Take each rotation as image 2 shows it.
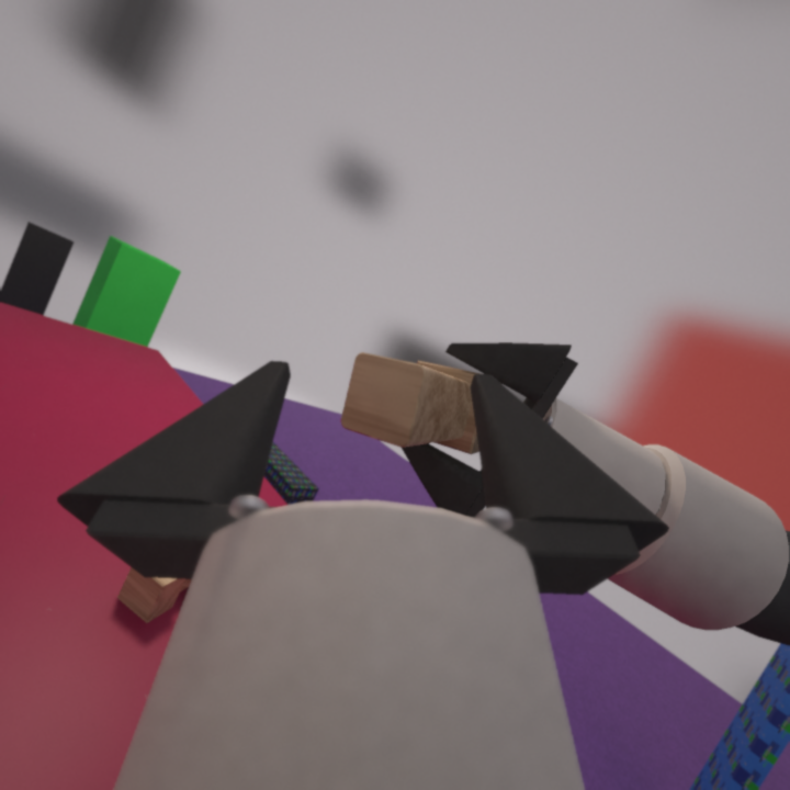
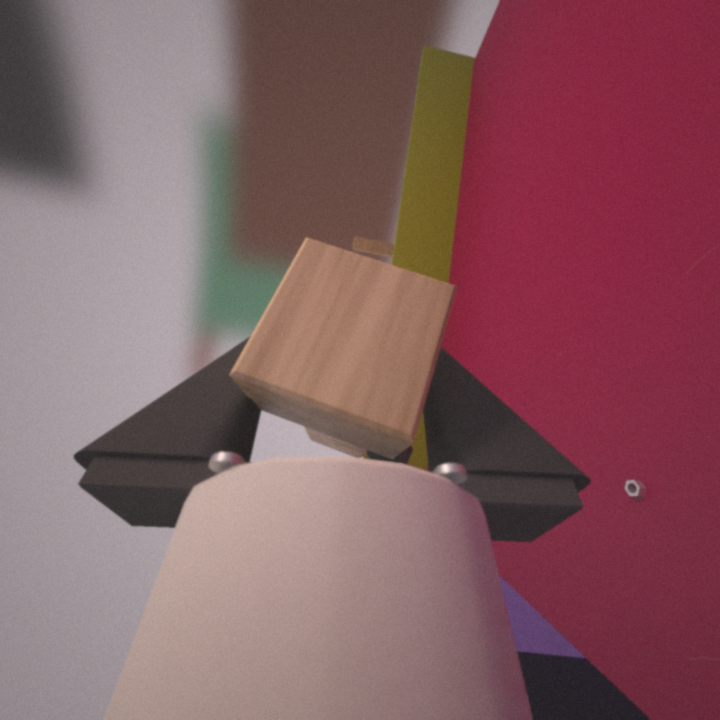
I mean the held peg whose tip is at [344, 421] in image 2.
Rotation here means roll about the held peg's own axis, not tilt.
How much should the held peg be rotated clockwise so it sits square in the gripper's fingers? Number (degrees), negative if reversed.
-17
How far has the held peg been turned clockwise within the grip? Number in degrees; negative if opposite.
17
